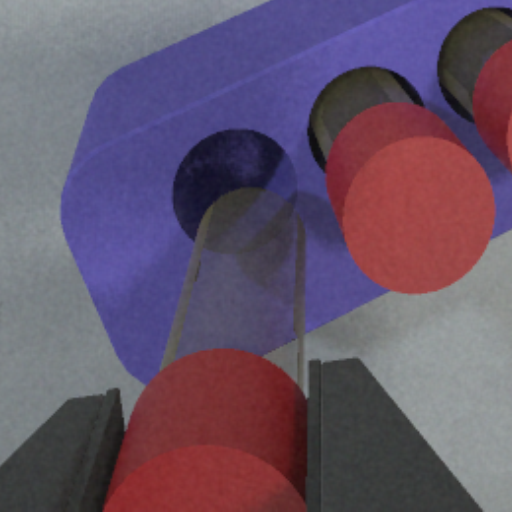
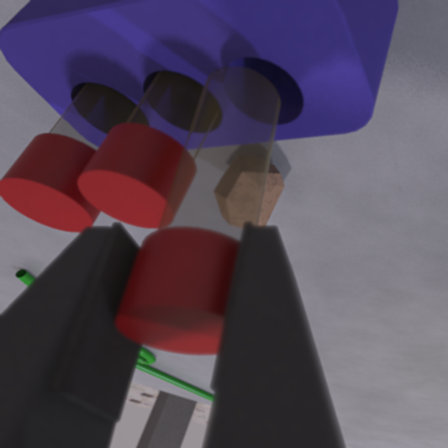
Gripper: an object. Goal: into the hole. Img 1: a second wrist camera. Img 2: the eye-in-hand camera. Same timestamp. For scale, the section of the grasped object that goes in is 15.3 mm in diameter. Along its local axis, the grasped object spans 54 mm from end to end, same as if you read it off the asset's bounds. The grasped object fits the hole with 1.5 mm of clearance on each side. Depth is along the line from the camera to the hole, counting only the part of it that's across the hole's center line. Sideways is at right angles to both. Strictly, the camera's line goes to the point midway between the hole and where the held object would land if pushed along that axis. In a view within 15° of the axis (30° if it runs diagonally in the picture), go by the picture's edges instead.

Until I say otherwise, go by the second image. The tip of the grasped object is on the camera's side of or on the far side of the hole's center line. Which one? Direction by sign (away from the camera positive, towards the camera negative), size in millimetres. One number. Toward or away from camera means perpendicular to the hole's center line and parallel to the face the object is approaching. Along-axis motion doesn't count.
-3.1
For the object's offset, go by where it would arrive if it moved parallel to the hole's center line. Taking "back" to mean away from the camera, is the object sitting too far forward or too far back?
too far forward
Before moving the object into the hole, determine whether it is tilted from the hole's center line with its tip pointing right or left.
left
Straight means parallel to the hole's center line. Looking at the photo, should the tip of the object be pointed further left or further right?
It should be pointed further right.
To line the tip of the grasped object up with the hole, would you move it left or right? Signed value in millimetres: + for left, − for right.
-3.5
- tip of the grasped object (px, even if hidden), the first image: (252, 239)
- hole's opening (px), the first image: (235, 191)
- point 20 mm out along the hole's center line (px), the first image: (244, 256)
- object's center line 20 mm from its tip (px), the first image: (240, 319)
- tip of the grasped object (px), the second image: (243, 94)
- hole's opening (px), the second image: (263, 93)
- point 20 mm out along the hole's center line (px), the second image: (235, 156)
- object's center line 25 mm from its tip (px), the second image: (221, 184)
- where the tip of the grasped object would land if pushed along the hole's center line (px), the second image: (252, 75)
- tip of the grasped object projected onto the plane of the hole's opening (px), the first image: (248, 219)
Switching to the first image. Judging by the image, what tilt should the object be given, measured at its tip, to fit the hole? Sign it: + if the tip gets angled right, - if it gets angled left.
-8°
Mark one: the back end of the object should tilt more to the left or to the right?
right
